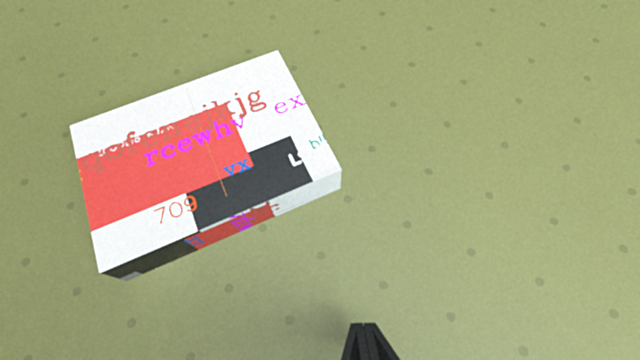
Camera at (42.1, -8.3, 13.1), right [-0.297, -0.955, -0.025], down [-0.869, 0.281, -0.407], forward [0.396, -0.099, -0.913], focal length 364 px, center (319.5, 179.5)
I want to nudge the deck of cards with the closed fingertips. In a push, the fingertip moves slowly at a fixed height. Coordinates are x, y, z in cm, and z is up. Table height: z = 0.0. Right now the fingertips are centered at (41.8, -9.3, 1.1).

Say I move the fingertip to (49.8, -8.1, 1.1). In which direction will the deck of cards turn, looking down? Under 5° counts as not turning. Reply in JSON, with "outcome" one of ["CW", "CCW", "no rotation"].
{"outcome": "CCW"}

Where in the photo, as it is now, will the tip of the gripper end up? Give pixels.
(264, 135)

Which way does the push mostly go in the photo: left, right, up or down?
up

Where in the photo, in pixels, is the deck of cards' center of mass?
(207, 157)

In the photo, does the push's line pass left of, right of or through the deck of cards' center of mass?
Right of it
